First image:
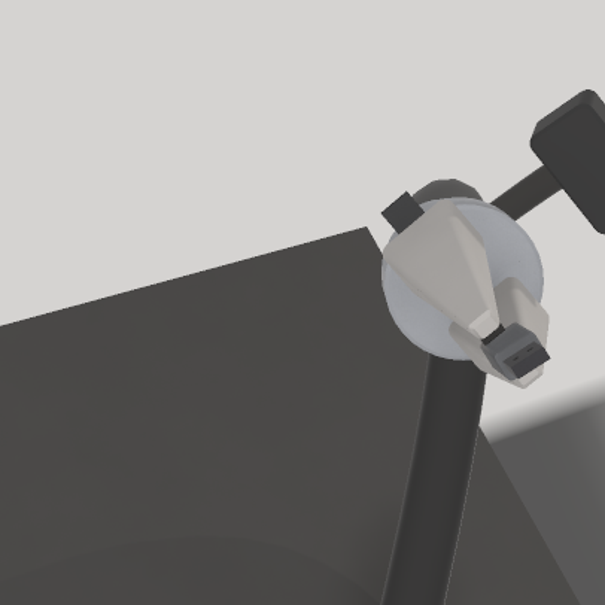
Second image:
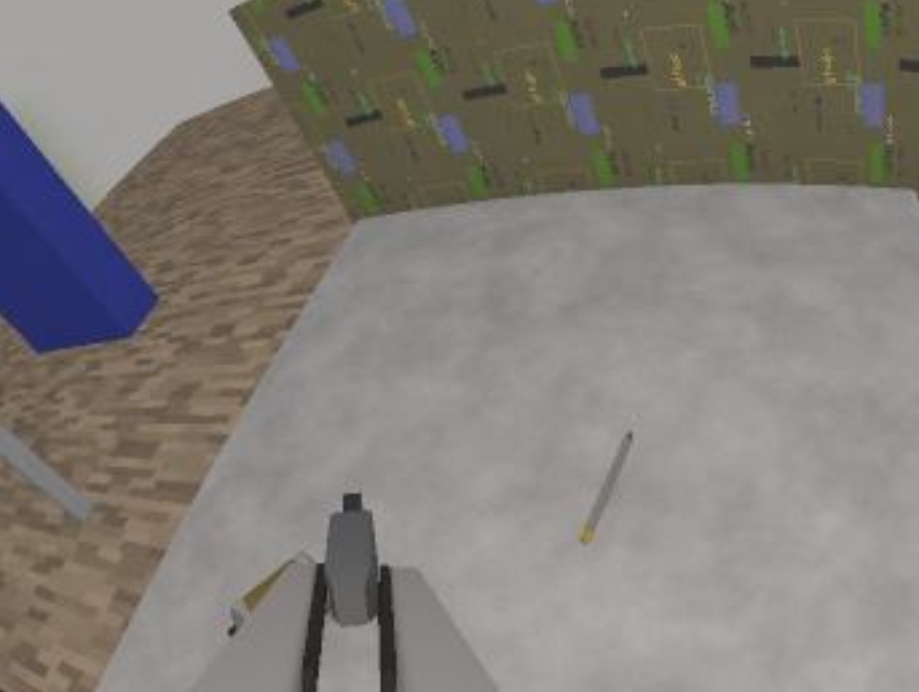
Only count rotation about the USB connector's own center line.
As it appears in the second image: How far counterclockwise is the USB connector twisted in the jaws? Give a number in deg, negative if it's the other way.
8

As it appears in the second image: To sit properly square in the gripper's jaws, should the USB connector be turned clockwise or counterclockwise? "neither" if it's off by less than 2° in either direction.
clockwise

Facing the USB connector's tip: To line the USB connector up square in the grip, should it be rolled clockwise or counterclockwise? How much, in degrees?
counterclockwise, 8°

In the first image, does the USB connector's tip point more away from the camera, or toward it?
toward
